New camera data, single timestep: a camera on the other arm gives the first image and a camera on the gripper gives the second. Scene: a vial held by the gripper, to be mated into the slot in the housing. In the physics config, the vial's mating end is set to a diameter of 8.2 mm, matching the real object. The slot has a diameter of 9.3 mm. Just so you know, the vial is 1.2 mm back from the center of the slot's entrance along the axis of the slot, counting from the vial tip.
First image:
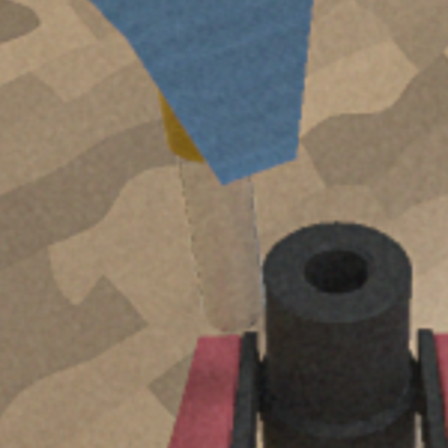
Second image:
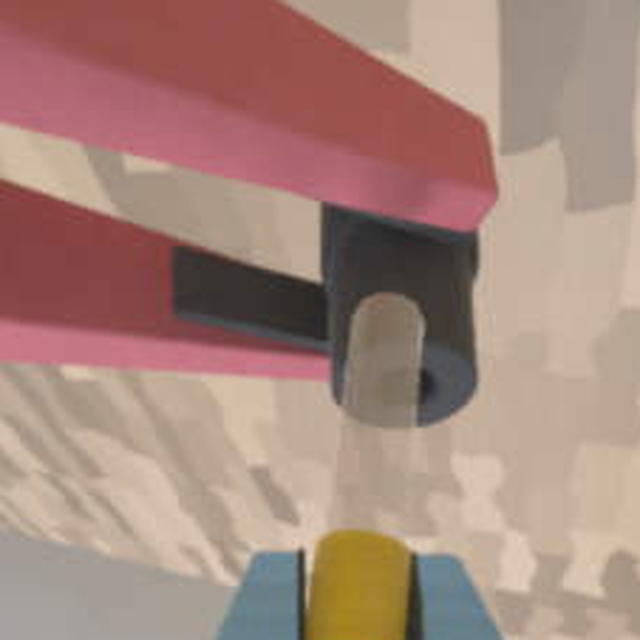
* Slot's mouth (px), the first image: (336, 267)
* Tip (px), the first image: (233, 309)
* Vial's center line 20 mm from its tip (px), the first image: (219, 198)
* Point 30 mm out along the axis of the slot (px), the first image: (334, 78)
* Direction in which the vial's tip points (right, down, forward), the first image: [0.03, 0.78, 0.63]
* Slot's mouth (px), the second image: (404, 391)
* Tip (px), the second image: (388, 318)
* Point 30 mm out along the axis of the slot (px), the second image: (411, 593)
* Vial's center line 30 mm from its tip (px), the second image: (363, 550)
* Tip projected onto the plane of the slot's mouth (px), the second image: (388, 309)
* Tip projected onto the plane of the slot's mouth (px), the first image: (234, 315)
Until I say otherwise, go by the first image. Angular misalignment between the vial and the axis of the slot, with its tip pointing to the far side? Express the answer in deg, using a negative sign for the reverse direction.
7.7
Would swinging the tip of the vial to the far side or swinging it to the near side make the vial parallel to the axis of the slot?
Near side
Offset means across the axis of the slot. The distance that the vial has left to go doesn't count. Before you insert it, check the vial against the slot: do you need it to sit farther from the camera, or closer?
Farther
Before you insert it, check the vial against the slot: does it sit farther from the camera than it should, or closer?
Closer
